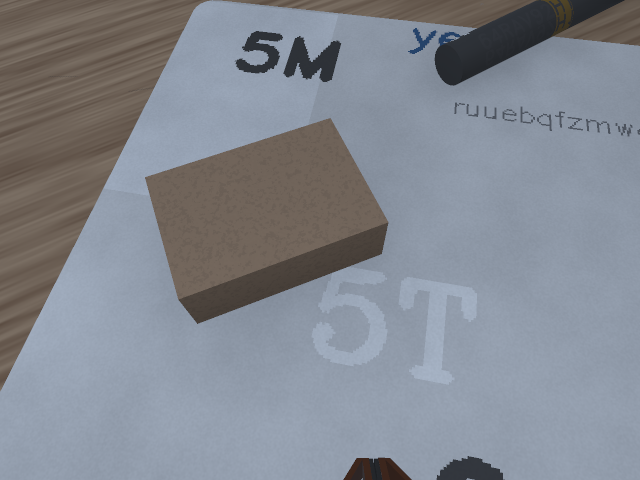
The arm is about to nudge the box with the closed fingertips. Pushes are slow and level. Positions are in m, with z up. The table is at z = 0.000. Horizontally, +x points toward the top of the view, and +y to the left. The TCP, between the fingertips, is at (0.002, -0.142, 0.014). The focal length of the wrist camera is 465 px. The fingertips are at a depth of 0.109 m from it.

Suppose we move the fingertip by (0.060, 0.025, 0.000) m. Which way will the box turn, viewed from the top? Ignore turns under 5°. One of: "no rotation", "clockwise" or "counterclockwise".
no rotation

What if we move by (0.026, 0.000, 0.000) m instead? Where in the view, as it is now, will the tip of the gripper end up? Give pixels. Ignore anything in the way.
(368, 357)

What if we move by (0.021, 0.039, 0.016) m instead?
(200, 361)

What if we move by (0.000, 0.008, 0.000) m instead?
(340, 466)

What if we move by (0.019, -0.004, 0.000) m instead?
(387, 381)
